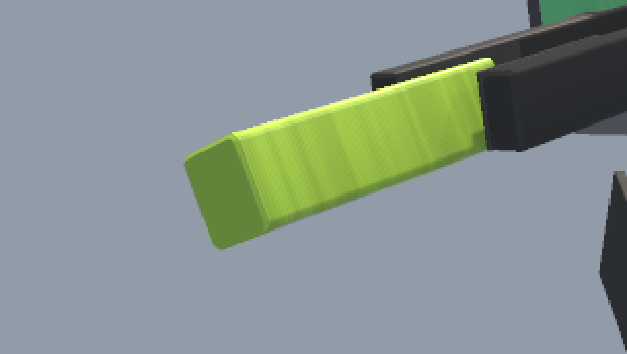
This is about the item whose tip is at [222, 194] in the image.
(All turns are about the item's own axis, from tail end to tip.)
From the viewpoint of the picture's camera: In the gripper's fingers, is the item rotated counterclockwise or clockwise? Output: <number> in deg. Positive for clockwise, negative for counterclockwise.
-17.9
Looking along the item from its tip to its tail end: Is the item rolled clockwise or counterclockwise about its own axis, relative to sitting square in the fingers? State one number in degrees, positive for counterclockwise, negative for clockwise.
17.9
